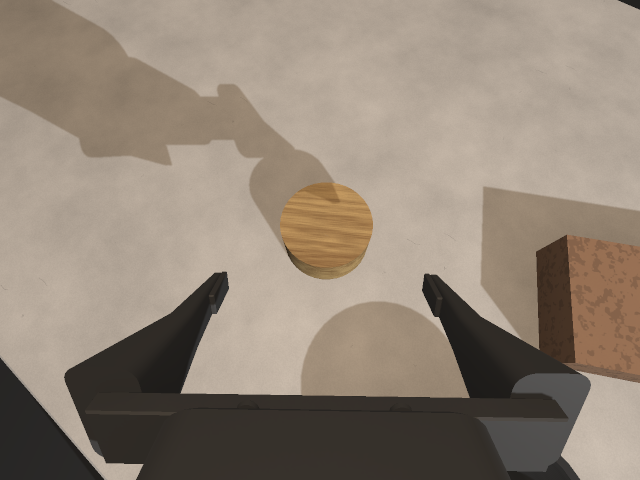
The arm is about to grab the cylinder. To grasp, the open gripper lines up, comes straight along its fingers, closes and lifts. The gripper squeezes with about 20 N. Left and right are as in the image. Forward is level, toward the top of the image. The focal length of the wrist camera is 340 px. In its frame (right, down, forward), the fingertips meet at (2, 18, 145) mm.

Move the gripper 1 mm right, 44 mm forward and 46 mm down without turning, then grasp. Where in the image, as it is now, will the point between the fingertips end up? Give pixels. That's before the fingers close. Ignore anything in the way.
(326, 228)

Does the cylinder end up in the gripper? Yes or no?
Yes
